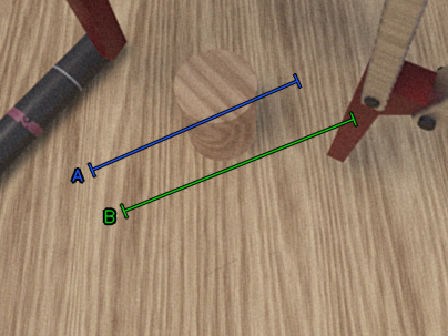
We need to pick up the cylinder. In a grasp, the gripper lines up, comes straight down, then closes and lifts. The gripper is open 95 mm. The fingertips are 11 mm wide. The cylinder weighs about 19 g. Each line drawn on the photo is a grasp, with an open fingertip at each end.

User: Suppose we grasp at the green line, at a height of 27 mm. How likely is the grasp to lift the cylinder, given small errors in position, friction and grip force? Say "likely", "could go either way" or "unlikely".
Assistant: unlikely
